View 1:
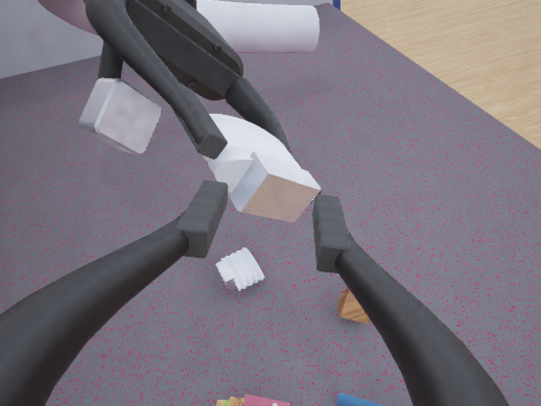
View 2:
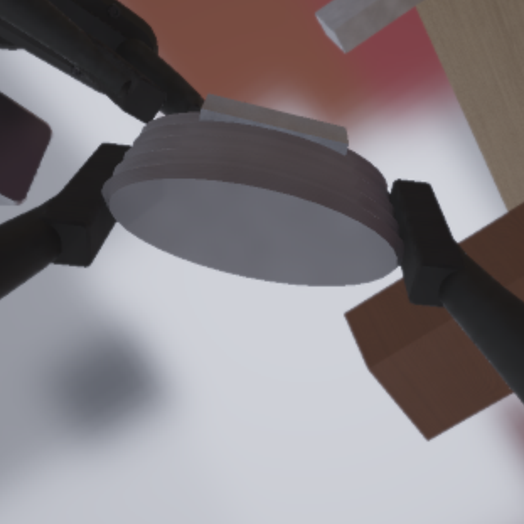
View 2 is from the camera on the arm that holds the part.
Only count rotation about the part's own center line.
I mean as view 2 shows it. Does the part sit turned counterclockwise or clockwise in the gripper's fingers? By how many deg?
Clockwise, 6.7°
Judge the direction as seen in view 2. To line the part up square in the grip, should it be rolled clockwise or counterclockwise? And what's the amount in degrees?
Counterclockwise, 6.7°
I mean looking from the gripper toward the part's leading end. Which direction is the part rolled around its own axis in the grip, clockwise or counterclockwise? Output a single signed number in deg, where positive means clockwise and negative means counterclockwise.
6.7
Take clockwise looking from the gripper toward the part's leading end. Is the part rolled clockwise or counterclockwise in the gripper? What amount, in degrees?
Clockwise, 6.7°
